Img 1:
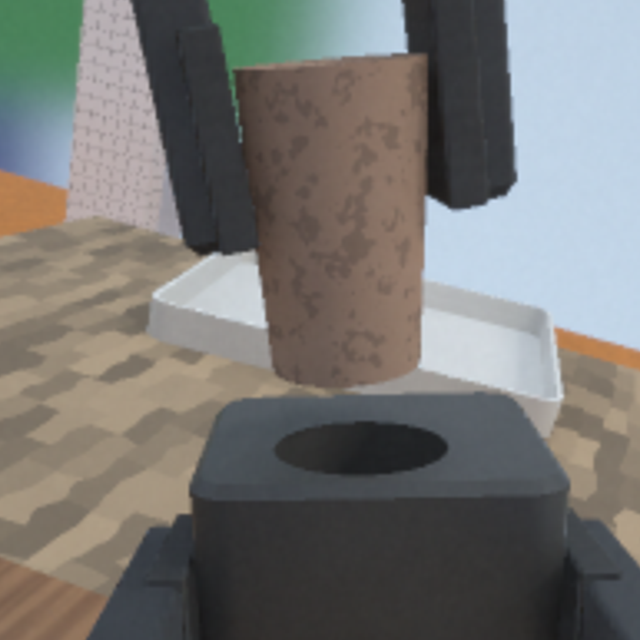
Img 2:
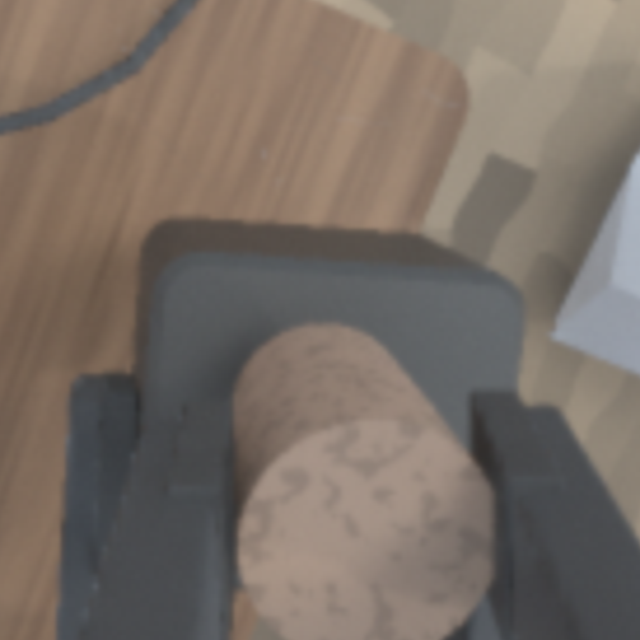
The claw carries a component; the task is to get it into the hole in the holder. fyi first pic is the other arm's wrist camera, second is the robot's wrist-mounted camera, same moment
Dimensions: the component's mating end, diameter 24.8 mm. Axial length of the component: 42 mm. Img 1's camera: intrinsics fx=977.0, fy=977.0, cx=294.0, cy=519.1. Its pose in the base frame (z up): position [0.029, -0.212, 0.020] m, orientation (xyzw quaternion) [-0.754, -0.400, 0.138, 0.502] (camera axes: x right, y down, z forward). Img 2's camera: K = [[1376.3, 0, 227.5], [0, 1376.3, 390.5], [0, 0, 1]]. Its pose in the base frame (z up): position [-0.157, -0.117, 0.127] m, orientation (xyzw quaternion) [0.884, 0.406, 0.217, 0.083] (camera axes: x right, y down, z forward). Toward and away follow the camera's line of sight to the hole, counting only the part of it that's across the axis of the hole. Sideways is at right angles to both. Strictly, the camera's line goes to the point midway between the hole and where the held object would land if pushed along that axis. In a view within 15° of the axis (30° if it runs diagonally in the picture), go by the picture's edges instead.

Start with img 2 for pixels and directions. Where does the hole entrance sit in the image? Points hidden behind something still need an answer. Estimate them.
(313,483)

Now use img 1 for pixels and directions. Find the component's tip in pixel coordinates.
(346,363)

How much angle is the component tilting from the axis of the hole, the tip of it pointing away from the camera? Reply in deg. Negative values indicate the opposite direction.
4.8

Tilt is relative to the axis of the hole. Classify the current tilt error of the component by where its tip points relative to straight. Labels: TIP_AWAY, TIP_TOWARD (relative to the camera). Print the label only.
TIP_AWAY

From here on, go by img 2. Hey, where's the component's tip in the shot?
(320,409)

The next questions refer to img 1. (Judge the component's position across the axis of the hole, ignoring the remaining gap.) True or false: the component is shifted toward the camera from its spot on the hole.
False

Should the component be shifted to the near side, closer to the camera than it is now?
Yes

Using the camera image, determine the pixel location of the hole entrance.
(360,446)

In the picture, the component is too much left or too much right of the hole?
Too much left

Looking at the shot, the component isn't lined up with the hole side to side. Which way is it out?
Left

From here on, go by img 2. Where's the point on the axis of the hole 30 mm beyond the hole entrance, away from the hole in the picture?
(354,559)

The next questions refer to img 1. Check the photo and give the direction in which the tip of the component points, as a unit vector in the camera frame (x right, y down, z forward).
[0.08, 0.89, 0.45]

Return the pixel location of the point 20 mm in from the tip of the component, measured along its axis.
(339,229)

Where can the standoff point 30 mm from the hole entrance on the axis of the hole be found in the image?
(359,231)

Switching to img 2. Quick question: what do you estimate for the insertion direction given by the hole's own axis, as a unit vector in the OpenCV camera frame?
[-0.10, -0.23, 0.97]

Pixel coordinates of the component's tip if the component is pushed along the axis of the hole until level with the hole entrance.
(308,392)

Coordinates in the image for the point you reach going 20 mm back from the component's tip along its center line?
(340,465)

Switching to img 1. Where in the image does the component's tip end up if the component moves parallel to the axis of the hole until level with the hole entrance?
(346,421)

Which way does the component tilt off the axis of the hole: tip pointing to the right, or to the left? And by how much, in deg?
2.1° right
